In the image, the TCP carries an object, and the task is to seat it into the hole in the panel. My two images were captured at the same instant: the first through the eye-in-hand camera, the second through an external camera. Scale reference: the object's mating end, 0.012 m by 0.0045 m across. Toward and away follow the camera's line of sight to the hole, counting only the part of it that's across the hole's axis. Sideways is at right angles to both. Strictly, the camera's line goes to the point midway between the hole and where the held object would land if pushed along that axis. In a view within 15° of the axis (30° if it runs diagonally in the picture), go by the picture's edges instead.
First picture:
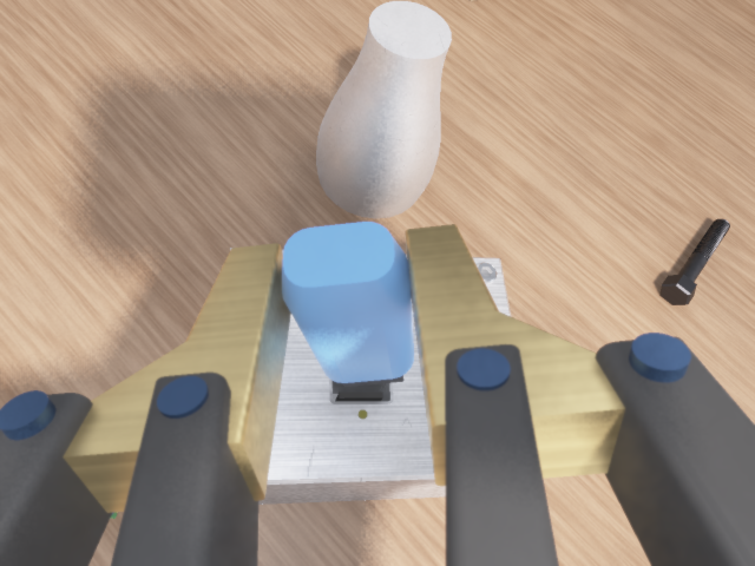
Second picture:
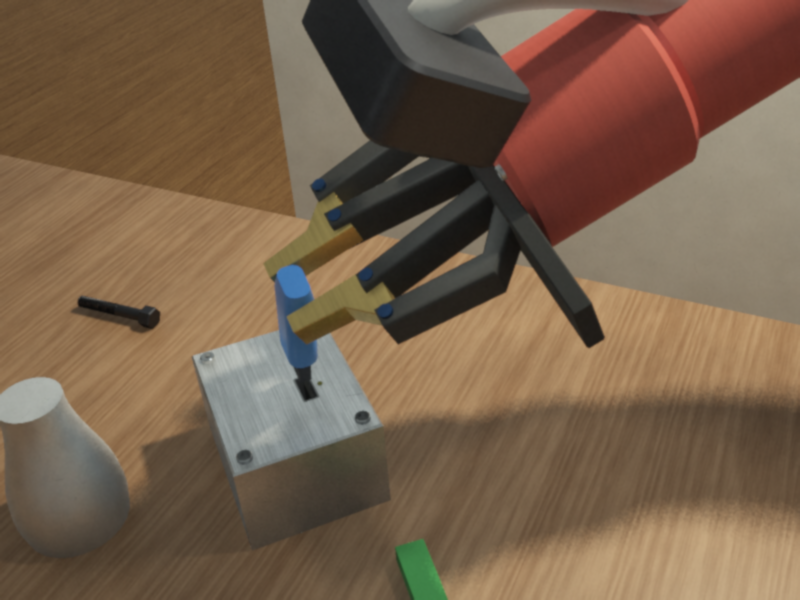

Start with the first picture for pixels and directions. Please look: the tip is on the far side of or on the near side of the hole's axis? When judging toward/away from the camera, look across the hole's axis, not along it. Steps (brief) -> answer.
The first picture: tip at (373, 373), hole at (361, 389)
The second picture: tip at (300, 368), hole at (306, 388)
Let g be the gap along the axis, d the offset away from the first picture's camera, and s the offset to the right in the first picture
s ≈ 0.5 mm
In the first picture it looks 3.9 mm out along the axis: 0.32 g + 0.95 d - 0.01 s = 3.9
In the second picture it looks 7.3 mm out along the axis: 0.74 g + 0.23 d + 0.63 s = 7.3
Solving: g = 9.1 mm, d = 1.0 mm
Final answer: far side
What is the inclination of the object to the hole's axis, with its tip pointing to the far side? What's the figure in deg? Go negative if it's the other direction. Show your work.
Tip at (373, 373)
30 mm back along its center line: (356, 314)
If it were straight, that would be at (408, 313)
The difference has a component of 24.5 px to the near side
At about 5.89 px/mm, that's 24.5 / 5.89 = 4.2 mm
Its top leans asin(4.2 / 30) = 8° that way, so its tip points to the far side
Final answer: 8
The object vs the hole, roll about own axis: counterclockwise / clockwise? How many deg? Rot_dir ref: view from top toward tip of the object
1° counterclockwise
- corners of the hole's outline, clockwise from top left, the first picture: (332, 378), (389, 378), (390, 401), (332, 401)
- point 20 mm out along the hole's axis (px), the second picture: (299, 346)
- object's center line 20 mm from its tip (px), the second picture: (297, 335)
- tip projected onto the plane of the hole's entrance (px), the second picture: (303, 387)
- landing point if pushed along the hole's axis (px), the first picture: (365, 386)
